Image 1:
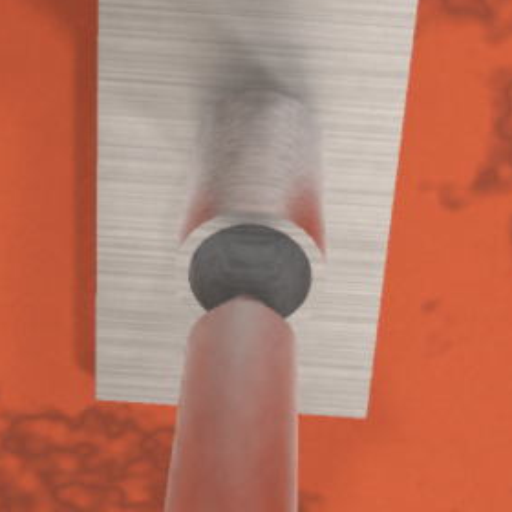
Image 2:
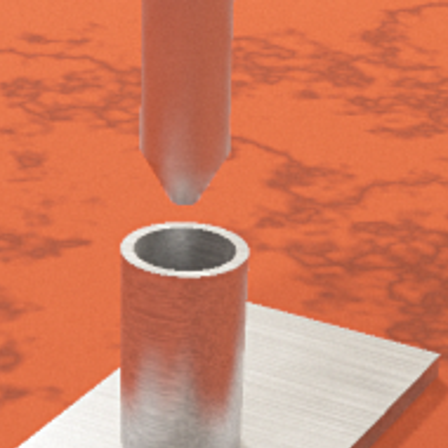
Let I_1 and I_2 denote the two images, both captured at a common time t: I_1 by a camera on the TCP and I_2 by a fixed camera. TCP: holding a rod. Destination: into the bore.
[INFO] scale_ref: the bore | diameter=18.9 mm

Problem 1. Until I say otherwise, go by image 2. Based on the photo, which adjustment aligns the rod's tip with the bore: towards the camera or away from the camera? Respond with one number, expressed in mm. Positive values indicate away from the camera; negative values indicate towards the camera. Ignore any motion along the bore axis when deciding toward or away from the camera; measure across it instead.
+1.4

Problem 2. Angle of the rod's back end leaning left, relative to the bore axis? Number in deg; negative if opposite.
0

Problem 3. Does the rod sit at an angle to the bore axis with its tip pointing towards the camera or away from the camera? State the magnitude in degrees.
0°

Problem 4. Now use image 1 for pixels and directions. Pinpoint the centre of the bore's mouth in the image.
(250, 276)

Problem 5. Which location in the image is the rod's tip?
(245, 308)

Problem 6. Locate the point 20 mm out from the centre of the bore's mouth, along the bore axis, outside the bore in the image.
(243, 360)

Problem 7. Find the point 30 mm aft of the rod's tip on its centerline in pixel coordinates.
(234, 454)

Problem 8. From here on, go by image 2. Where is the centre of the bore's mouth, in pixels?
(185, 248)

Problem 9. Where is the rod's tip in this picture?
(184, 200)

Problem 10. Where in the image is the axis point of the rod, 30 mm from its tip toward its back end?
(187, 34)

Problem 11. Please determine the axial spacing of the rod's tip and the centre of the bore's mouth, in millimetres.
10.1 mm

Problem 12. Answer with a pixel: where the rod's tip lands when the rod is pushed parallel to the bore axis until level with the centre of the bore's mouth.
(183, 252)

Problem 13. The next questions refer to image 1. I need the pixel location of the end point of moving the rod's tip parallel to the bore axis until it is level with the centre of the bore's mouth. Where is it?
(248, 268)

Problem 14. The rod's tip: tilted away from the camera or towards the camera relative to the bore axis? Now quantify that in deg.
0°
